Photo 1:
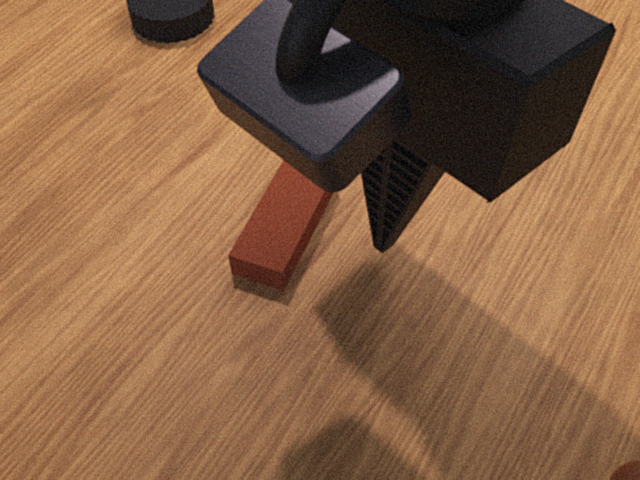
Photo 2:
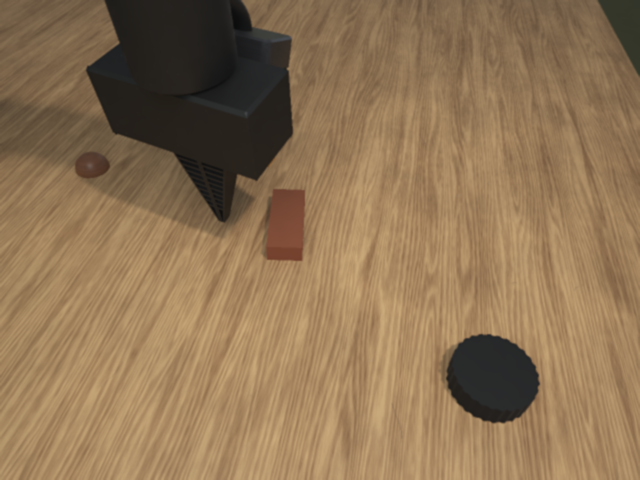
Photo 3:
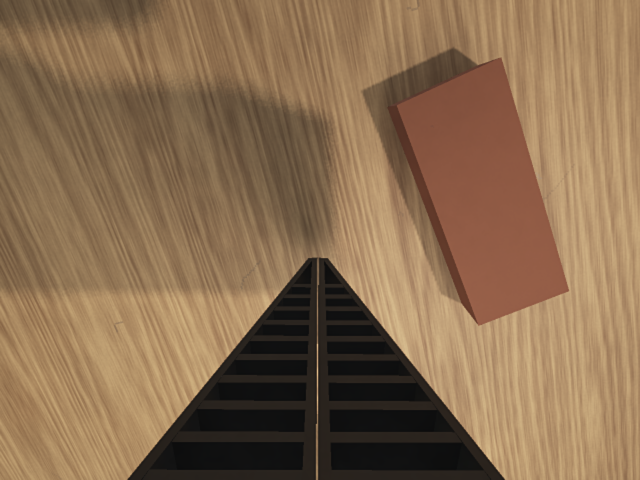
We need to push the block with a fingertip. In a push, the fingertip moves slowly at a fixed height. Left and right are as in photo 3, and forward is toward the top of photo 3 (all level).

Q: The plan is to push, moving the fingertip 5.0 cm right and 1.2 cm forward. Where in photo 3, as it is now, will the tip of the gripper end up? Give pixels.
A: (480, 232)

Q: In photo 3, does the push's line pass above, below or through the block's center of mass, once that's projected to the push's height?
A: Below it

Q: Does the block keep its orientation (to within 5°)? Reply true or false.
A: false
